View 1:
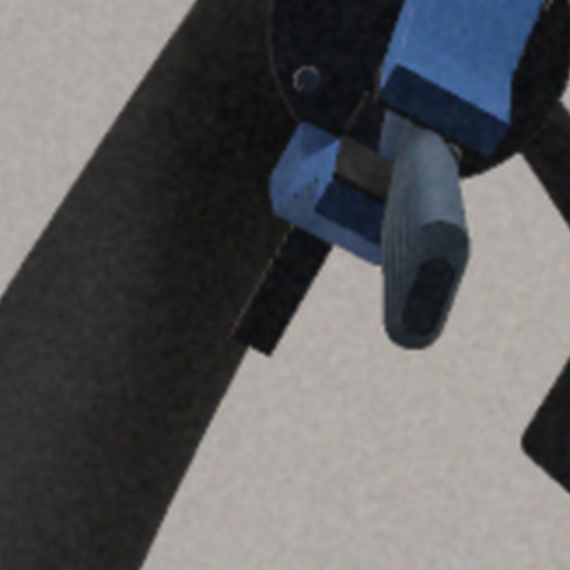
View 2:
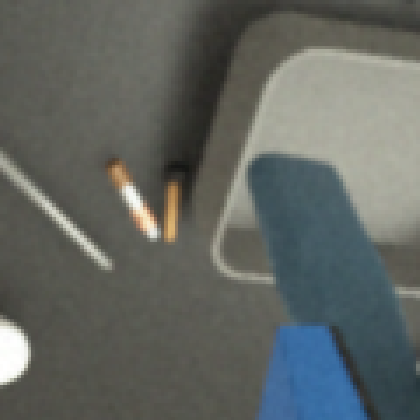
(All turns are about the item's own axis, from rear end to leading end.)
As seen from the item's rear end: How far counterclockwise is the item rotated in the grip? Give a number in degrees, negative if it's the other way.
-10
